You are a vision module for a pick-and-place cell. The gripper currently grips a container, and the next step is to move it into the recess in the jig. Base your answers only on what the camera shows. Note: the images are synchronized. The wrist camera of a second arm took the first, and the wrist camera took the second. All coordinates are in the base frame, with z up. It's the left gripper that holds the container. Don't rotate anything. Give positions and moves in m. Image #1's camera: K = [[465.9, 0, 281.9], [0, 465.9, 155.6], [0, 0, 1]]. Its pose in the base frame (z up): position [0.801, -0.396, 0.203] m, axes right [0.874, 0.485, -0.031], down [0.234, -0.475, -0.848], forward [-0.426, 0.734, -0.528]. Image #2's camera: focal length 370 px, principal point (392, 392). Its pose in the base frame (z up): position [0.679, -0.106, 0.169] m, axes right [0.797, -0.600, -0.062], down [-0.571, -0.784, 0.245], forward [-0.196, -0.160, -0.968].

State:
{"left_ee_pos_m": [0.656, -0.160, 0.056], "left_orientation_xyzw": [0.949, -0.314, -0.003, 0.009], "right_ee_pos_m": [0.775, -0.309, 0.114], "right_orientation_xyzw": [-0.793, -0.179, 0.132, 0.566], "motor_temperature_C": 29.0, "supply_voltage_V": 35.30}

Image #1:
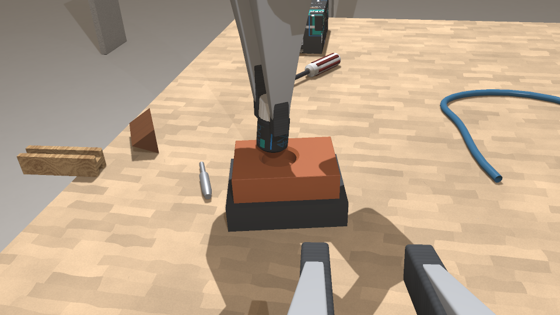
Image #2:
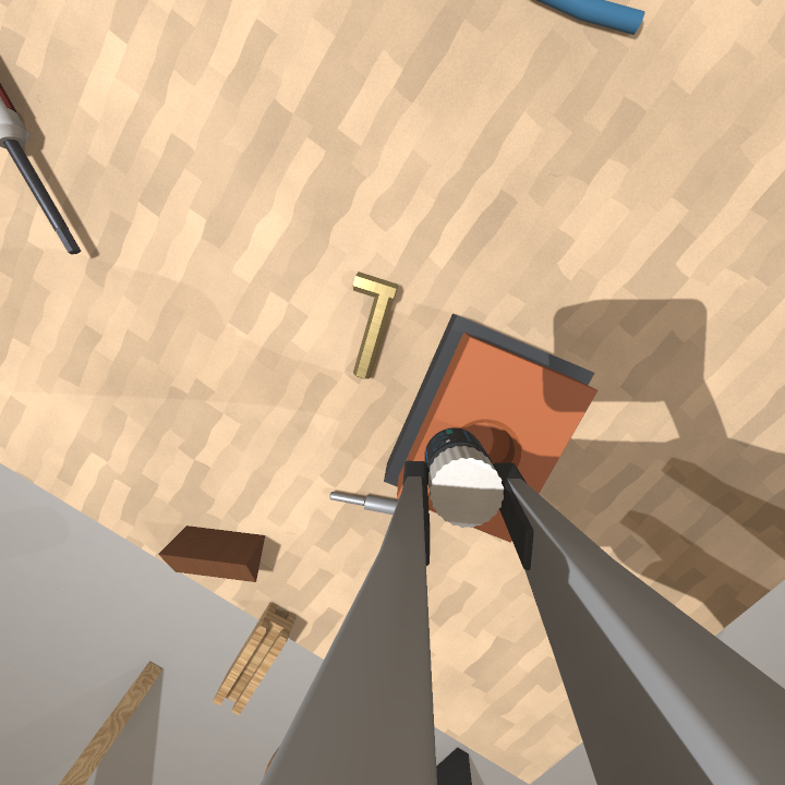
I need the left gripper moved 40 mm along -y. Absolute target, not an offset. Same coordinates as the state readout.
[0.656, -0.200, 0.056]

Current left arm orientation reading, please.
[0.949, -0.314, -0.003, 0.009]
